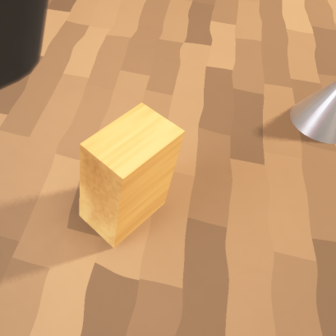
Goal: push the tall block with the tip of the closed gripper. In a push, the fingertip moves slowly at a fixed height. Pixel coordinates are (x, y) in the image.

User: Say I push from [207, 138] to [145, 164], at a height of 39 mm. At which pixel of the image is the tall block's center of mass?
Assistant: [127, 177]

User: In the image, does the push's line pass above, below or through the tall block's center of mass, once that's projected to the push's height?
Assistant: Through it

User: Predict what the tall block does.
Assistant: It slides along with almost no turn.
